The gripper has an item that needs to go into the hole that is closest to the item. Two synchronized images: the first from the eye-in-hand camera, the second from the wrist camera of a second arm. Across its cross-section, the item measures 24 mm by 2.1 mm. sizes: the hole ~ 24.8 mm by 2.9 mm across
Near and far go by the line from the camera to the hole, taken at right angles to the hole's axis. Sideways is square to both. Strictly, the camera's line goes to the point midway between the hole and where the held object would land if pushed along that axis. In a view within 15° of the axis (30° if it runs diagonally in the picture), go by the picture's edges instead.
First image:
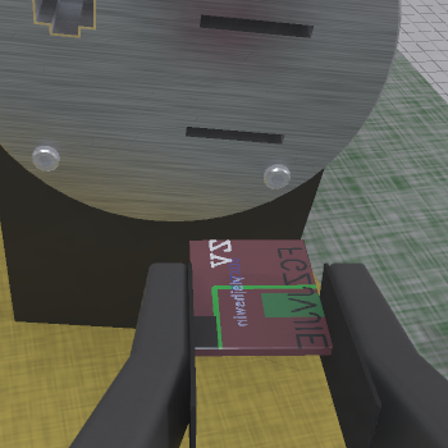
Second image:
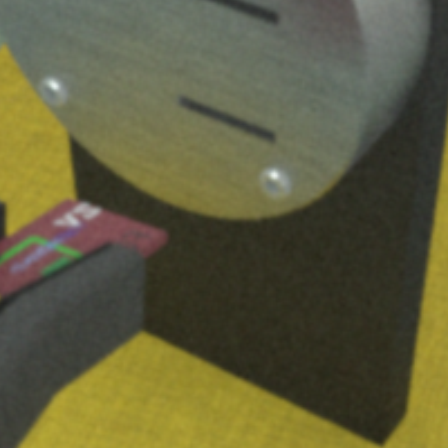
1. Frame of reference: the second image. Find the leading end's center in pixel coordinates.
(117, 218)
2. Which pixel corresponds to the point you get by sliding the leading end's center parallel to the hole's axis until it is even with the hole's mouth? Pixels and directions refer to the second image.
(226, 118)
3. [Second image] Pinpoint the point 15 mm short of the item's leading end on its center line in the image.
(67, 253)
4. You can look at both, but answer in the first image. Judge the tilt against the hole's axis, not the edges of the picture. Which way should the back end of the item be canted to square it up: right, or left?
It should be canted left.
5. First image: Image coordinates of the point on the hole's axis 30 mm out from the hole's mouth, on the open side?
(243, 216)
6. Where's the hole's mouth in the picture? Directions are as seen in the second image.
(226, 118)
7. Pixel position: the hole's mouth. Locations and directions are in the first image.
(235, 135)
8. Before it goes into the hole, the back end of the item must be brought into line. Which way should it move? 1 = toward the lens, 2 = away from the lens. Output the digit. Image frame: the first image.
2
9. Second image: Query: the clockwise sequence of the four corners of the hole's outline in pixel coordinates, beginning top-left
(178, 94), (275, 133), (275, 144), (178, 105)
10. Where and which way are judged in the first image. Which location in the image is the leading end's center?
(246, 243)
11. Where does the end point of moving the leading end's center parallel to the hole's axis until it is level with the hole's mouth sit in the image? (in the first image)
(235, 135)
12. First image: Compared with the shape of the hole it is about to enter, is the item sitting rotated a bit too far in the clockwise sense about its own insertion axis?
No
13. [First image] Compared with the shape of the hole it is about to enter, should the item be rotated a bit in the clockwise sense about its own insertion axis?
Yes
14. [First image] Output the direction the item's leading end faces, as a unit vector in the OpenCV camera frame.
[-0.01, -0.63, 0.77]
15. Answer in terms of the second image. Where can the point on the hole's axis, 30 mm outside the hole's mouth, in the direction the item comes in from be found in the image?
(142, 195)
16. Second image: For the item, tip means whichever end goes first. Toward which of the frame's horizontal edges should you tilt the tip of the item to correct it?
Toward the top edge
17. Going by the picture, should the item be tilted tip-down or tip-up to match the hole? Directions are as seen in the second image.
tip-up
